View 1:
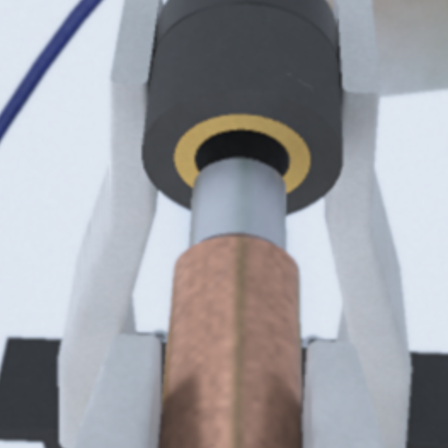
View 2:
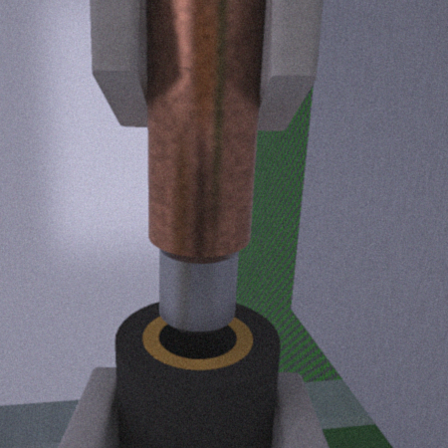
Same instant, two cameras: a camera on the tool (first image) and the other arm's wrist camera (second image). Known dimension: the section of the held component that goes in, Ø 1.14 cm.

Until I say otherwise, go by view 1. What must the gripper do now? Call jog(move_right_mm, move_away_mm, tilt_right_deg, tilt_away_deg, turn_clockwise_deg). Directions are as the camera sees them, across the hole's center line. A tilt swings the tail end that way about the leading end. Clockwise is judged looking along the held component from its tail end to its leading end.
jog(0.2, 0.0, 0, 0, 0)
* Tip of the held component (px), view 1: (240, 178)
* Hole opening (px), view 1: (242, 160)
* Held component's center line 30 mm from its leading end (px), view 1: (231, 405)
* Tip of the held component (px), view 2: (196, 320)
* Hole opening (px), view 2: (197, 336)
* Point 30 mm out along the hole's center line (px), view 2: (202, 144)
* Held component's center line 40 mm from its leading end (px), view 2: (204, 42)
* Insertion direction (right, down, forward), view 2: [-0.02, 0.92, 0.39]
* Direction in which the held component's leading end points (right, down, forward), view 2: [-0.02, 0.92, 0.39]
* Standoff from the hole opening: 2.8 mm
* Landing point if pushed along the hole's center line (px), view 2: (196, 336)
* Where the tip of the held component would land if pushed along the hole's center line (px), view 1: (240, 161)
